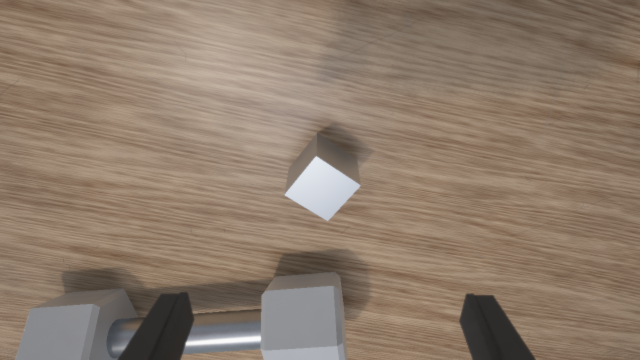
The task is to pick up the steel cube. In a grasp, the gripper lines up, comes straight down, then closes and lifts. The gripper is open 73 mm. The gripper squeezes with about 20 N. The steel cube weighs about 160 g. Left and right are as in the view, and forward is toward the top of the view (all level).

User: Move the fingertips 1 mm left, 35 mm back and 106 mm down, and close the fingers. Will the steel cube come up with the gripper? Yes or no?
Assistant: No

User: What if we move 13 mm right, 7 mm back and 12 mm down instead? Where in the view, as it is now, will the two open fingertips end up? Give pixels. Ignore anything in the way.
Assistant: (247, 292) and (487, 293)

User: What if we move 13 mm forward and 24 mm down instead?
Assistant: (207, 215) and (447, 216)

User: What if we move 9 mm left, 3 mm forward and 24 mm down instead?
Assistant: (183, 240) and (411, 240)

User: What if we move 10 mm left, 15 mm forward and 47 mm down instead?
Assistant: (193, 172) and (401, 173)

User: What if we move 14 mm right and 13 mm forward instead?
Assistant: (236, 269) and (526, 270)
